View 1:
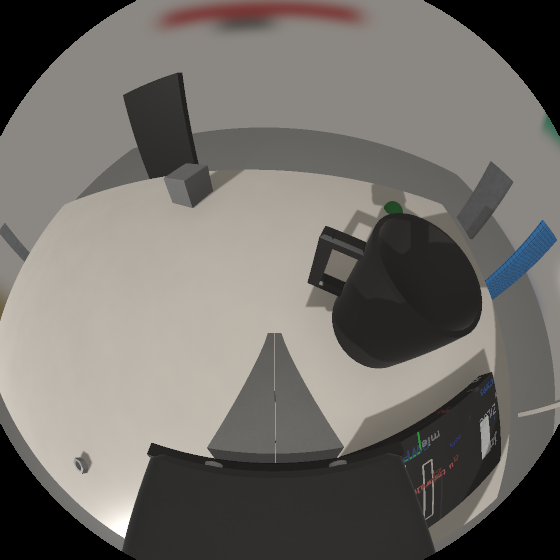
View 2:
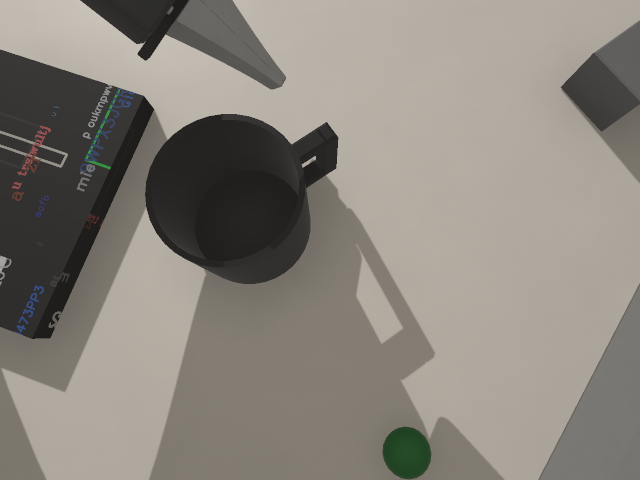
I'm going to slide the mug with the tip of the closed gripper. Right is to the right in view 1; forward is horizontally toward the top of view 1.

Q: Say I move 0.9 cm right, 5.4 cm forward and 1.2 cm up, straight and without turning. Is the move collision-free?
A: Yes.

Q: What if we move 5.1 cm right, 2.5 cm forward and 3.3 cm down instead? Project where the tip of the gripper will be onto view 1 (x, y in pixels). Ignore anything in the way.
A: [336, 321]

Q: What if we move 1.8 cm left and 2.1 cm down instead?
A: [249, 348]

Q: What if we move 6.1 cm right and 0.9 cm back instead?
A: [369, 351]
